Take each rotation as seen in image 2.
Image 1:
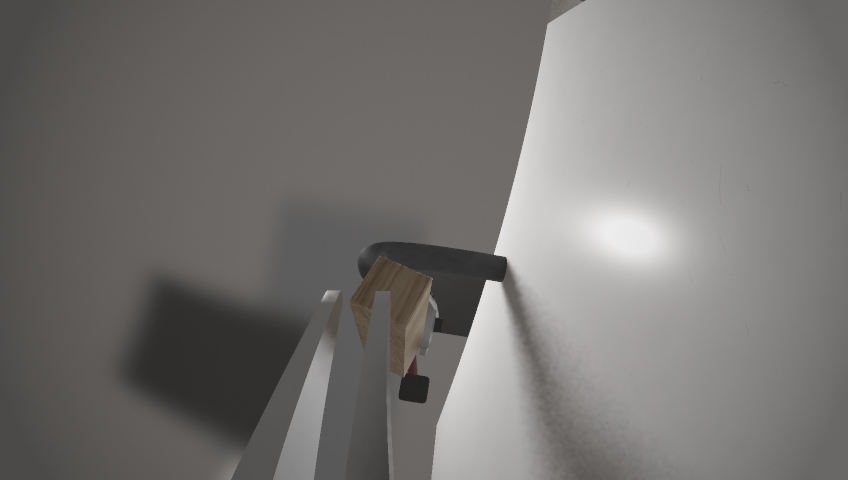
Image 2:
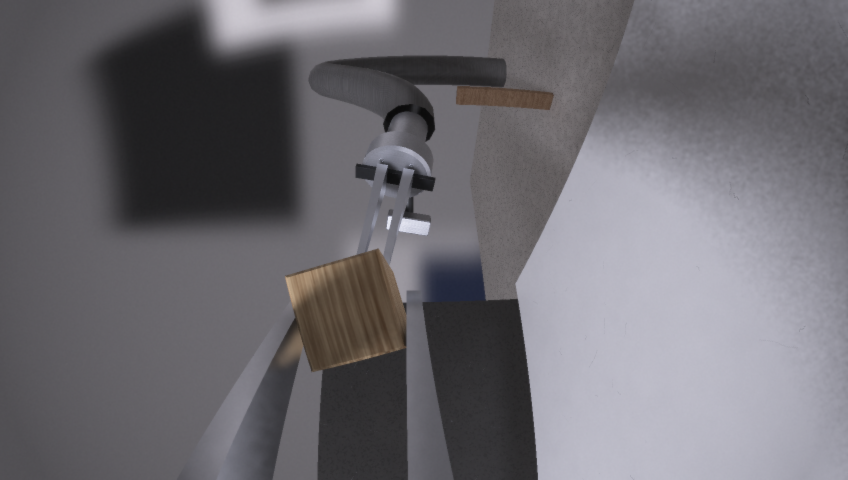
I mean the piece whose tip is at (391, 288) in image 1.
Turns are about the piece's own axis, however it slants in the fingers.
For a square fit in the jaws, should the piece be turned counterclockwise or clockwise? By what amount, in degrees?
Clockwise, 16 degrees
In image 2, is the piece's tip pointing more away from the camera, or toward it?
Away
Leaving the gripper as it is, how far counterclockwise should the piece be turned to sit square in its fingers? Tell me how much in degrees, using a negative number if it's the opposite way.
-16
